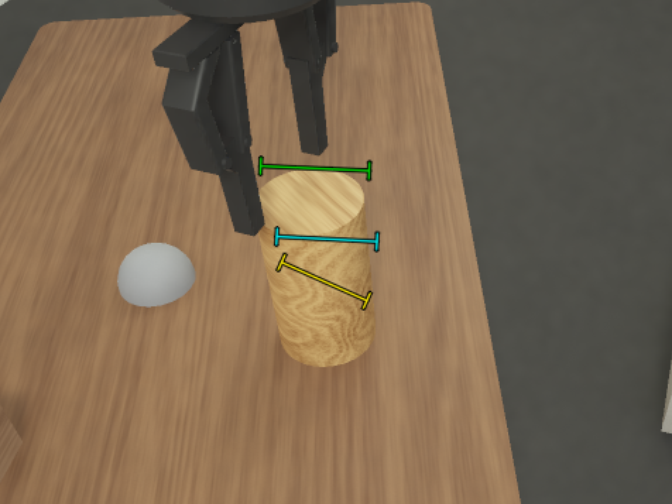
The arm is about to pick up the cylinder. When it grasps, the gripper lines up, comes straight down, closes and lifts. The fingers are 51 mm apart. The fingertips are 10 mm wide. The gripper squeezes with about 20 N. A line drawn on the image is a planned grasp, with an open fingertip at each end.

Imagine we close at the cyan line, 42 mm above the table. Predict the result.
It slips out as the fingers close.
